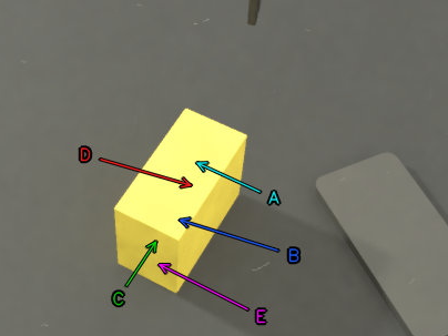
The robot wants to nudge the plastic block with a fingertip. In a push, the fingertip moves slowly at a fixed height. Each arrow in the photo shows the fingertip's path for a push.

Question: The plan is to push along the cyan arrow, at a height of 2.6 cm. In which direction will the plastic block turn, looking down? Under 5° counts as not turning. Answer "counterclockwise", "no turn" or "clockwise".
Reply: counterclockwise
